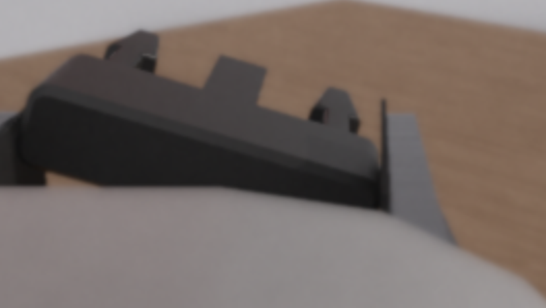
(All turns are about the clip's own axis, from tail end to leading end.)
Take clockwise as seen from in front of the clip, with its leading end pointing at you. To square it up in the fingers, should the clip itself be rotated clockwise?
yes
